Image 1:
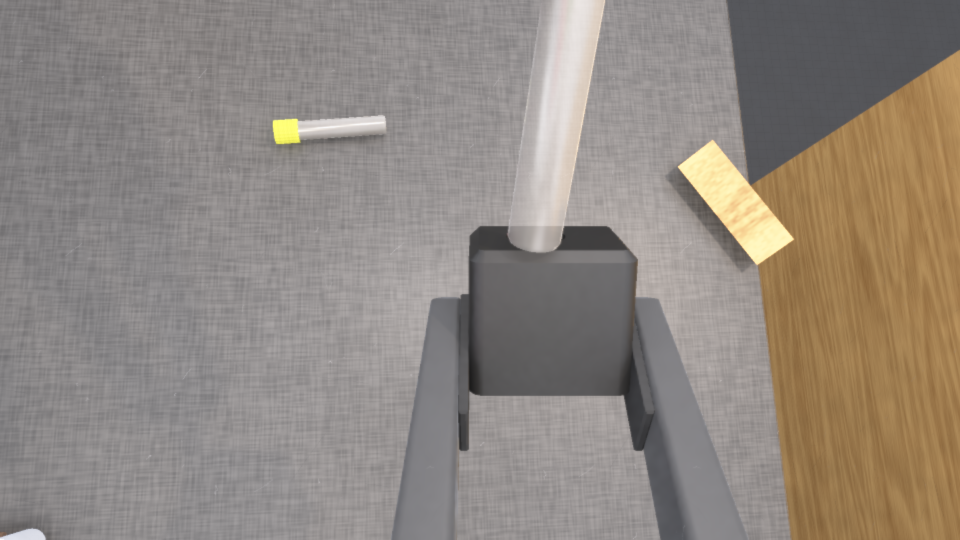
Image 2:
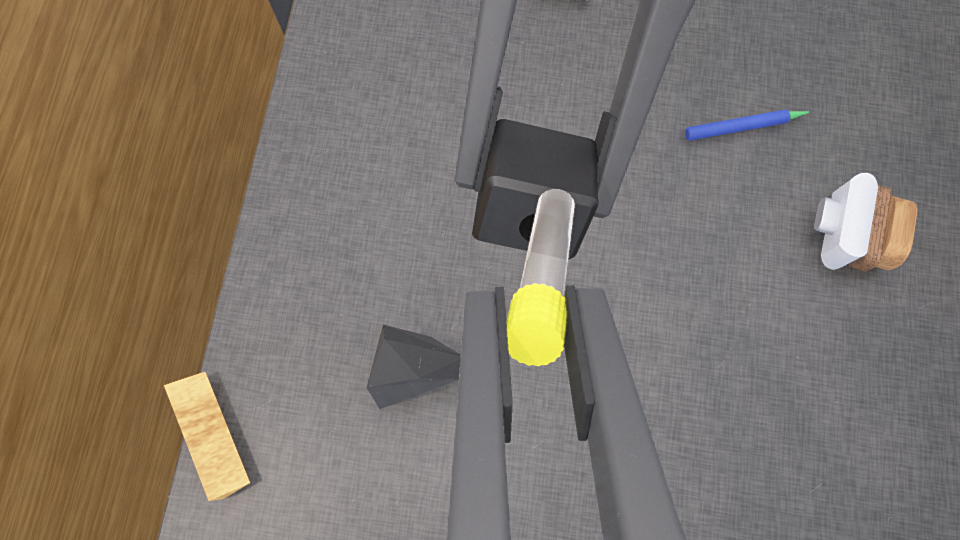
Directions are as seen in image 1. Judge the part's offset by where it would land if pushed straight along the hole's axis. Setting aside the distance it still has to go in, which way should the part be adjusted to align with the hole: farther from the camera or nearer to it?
Farther
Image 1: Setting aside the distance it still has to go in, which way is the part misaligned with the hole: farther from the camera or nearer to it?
Nearer
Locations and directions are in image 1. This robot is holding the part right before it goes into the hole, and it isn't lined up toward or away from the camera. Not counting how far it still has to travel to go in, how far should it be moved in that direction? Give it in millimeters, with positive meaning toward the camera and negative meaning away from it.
-12.6 mm
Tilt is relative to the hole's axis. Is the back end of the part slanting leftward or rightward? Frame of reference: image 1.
It slants rightward.
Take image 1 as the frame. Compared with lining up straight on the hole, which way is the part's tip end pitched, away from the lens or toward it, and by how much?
Away from the lens, 10°
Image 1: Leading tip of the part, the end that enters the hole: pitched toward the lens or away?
Away
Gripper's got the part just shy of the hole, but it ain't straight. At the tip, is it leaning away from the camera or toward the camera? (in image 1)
Away
